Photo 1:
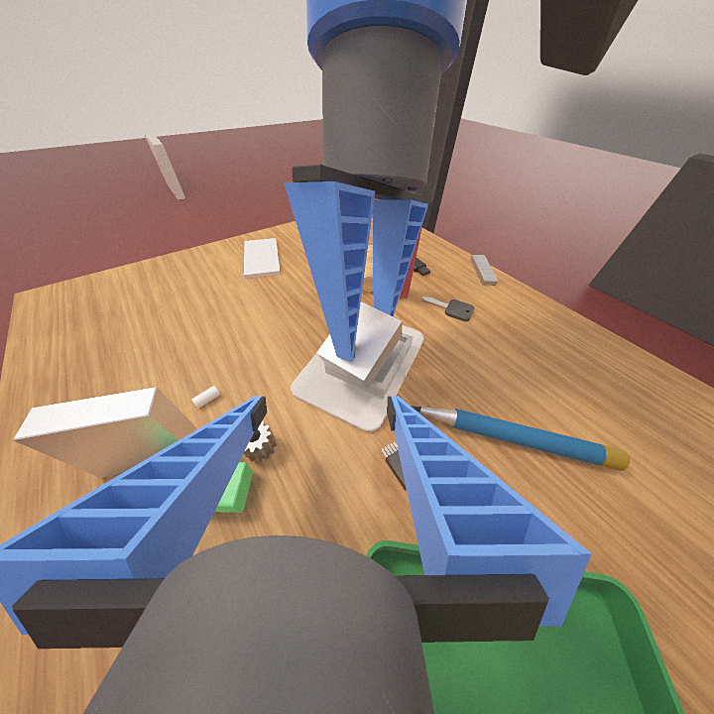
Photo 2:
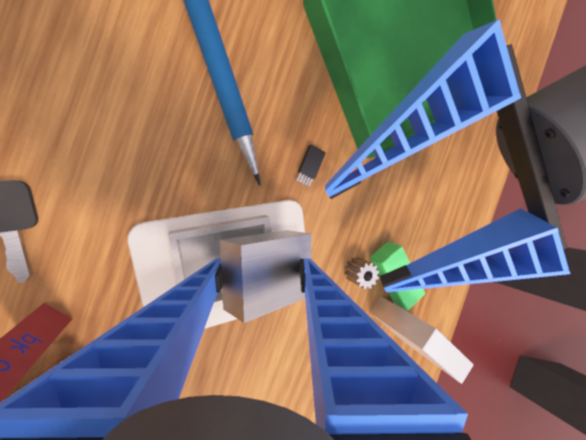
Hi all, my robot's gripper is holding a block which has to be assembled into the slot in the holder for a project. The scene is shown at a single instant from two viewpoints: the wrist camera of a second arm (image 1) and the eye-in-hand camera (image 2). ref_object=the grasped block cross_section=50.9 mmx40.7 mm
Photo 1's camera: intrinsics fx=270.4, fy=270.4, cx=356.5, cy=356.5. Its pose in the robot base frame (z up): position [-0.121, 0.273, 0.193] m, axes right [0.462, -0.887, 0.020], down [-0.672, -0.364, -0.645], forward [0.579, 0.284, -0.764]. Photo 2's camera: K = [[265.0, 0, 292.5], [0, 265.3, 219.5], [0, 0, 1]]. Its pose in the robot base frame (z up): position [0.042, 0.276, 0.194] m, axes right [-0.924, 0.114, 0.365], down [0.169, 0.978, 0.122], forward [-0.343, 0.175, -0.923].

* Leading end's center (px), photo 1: (363, 349)
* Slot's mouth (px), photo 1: (371, 349)
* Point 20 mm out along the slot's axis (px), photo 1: (372, 333)
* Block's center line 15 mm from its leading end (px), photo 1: (360, 341)
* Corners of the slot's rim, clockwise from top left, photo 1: (361, 321), (407, 338), (382, 383), (331, 361)
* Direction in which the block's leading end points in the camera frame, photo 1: [0.16, 0.36, 0.92]
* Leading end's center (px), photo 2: (258, 266)
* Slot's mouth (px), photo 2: (228, 265)
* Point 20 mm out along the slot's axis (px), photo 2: (233, 274)
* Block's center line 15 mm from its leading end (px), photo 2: (272, 271)
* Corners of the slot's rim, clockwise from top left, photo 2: (176, 239), (264, 223), (273, 286), (190, 308)
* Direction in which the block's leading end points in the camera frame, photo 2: [-0.68, -0.07, 0.73]
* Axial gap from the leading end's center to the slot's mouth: 16.5 mm
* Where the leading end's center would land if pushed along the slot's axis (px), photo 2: (252, 259)
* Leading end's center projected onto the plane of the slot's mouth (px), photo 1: (362, 362)
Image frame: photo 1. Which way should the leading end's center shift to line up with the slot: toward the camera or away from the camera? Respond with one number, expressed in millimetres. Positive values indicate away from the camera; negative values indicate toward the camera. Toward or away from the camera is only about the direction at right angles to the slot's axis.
15.1
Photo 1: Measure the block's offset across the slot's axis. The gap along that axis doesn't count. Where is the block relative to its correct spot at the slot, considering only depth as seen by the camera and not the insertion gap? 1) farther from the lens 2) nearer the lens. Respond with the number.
2
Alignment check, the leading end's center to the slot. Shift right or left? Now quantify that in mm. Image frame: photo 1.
6.2 mm right
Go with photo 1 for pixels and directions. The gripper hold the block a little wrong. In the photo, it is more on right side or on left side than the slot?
Left side
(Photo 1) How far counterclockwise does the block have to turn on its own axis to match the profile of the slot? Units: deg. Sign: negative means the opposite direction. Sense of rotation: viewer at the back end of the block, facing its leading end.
7.0
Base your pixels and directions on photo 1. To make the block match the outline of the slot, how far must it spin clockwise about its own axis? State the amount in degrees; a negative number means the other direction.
-7.0
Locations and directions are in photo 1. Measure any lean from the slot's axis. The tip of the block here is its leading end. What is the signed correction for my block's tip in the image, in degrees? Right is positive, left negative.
-8.9°
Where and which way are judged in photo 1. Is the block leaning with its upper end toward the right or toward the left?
Its upper end is leaning toward the left.
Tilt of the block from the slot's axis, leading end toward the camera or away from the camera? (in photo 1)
Away
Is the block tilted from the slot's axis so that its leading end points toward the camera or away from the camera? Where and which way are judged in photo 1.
Away
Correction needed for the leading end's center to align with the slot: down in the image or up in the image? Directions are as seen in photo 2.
Down
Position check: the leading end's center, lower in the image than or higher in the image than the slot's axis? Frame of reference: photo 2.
Higher
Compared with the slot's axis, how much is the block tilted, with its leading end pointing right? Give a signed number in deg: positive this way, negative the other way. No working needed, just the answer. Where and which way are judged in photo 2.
-21.5
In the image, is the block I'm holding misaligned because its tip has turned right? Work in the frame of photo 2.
No
